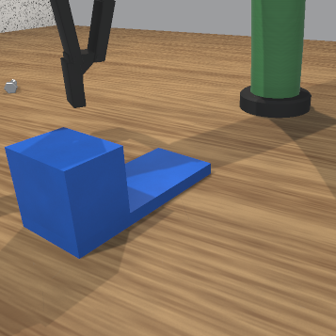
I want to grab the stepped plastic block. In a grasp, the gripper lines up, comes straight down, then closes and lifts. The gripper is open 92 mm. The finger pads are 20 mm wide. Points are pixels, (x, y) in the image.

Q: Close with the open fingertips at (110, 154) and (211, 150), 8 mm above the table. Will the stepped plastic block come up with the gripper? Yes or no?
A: No
